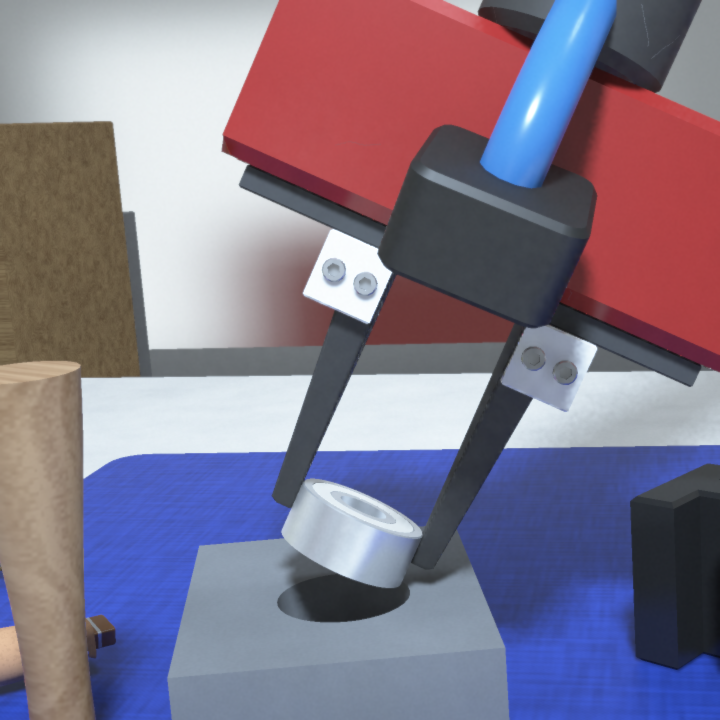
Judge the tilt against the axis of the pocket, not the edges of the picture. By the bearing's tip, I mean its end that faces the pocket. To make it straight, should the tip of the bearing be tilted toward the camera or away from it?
The tip should be tilted 3.0° away from the camera.
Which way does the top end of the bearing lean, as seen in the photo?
Right
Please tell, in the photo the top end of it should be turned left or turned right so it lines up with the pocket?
left
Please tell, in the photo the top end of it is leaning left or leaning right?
right
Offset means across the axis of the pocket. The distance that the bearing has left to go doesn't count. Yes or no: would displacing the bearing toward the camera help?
Yes
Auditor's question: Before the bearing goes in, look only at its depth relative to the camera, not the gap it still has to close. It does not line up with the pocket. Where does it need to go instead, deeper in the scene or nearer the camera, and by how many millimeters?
Nearer the camera, 3 mm
